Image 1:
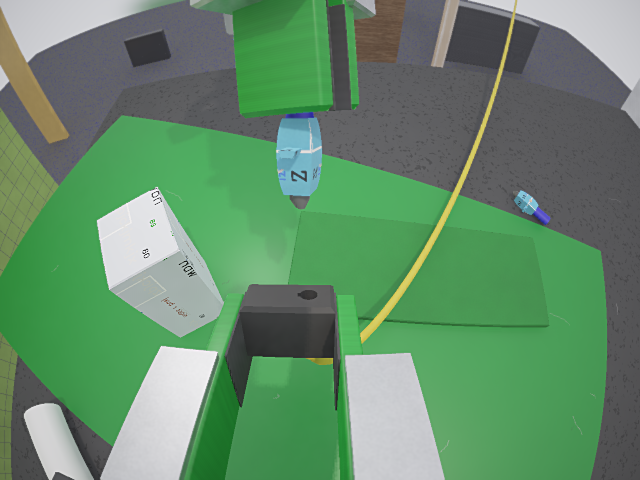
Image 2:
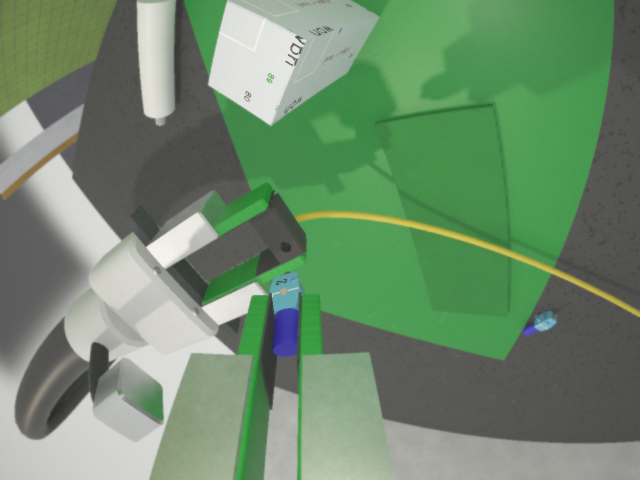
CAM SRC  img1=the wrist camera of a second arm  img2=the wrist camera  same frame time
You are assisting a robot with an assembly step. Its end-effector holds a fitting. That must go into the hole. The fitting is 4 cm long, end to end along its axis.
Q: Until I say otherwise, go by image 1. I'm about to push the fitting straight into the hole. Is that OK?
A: No. Twist the fitting 14 degrees counterclockwise, as seen from its rear end. Shift the fitting 1.6 mm right and 3.6 mm toward the camera. Then push it straight in.
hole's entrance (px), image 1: (308, 294)
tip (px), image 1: (301, 208)
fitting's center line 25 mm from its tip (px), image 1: (299, 117)
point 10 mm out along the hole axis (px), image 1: (308, 265)
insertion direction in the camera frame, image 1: [0.00, 0.91, 0.41]
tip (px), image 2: (289, 273)
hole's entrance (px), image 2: (286, 247)
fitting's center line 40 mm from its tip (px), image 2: (286, 349)
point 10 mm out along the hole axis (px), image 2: (285, 258)
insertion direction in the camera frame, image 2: [-0.06, -0.49, 0.87]
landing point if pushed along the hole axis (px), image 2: (290, 241)
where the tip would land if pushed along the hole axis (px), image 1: (303, 288)
